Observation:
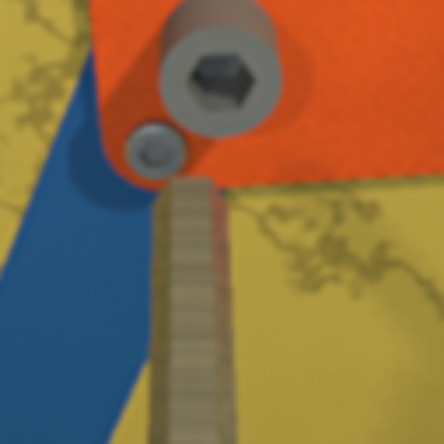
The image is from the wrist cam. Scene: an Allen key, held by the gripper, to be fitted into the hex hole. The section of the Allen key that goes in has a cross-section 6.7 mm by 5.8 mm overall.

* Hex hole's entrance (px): (220,82)
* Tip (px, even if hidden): (190,201)
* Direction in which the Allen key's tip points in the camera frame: [0.01, -0.55, 0.84]
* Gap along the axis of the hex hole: 18.1 mm
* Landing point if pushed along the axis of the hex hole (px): (187,111)
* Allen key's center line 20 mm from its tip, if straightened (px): (194,323)
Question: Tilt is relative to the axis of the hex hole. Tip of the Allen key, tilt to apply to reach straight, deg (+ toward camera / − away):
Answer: -3°
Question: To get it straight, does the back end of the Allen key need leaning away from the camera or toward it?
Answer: Toward the camera
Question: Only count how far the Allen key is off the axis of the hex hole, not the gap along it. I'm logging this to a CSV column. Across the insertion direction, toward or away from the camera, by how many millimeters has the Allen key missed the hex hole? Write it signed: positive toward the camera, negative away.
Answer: -2.8
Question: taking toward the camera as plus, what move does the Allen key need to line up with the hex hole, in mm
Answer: +2.8 mm
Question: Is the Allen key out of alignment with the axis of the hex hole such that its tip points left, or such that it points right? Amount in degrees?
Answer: 1° right
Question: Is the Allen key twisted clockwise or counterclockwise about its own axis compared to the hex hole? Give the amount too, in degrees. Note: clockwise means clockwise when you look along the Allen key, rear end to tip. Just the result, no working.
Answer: 4° clockwise
